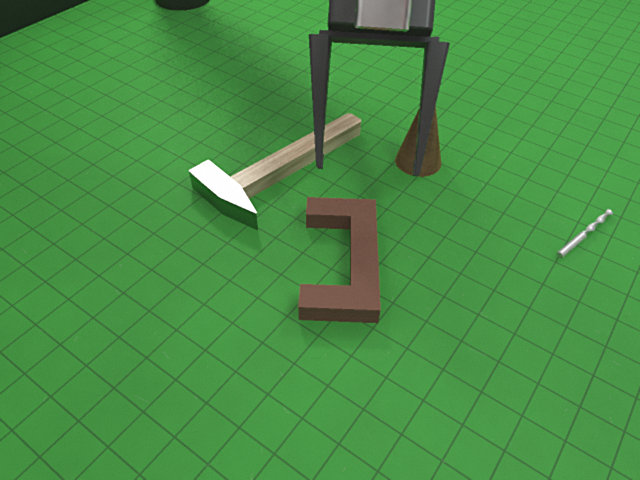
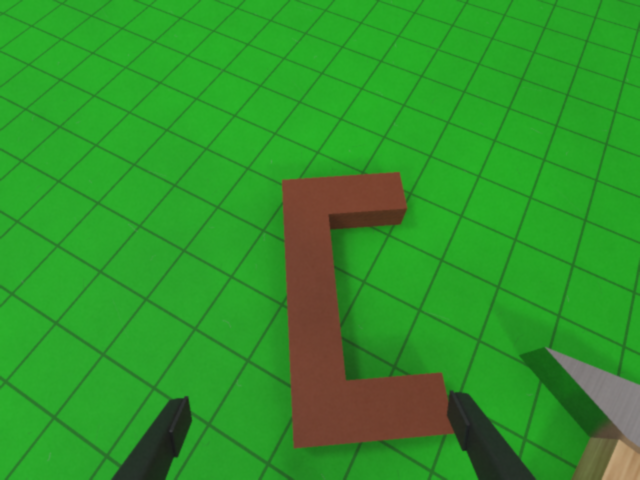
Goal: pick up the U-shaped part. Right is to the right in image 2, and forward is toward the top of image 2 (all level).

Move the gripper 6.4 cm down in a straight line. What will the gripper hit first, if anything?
The U-shaped part
